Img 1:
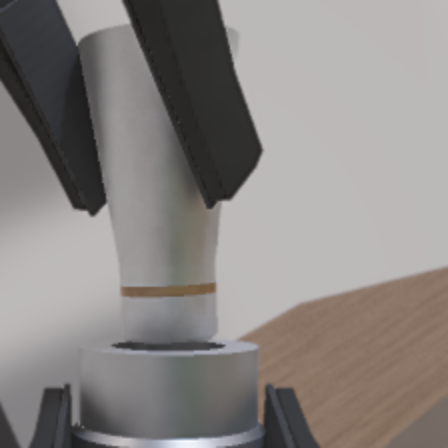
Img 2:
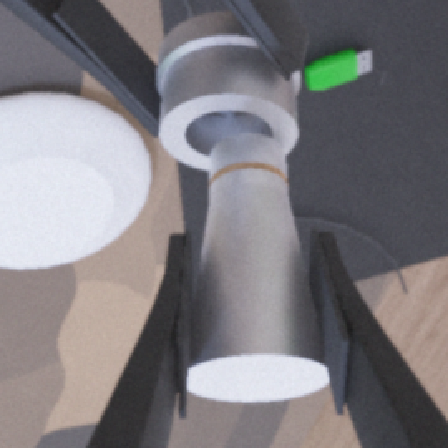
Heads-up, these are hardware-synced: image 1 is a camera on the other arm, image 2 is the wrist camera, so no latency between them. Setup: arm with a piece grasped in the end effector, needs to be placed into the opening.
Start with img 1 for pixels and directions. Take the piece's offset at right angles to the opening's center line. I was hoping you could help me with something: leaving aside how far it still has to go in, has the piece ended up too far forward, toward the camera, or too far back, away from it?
back
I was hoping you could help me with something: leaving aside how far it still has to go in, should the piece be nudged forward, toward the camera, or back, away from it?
forward
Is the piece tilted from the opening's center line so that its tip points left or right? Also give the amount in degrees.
Right, 2°
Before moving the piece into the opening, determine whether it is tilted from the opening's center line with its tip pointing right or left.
Right
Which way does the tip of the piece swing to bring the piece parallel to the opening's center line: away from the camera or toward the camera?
Toward
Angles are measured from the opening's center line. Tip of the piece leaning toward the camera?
No
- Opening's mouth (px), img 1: x=168, y=345
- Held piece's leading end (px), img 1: x=170, y=337
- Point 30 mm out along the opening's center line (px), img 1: x=168, y=180
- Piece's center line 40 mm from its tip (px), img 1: x=161, y=126
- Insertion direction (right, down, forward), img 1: [0.00, 1.00, 0.07]
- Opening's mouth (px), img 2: x=228, y=136
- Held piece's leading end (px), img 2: x=247, y=154
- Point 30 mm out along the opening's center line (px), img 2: x=229, y=252
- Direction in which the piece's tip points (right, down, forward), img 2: [-0.02, -0.84, 0.54]
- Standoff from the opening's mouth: 1 mm
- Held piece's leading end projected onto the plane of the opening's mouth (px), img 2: x=247, y=151
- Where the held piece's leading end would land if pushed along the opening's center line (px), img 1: x=170, y=341
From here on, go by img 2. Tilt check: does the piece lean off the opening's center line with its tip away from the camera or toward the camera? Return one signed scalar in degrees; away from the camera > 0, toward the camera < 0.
3
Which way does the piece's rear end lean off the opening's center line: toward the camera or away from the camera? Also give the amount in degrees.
Toward, 3°
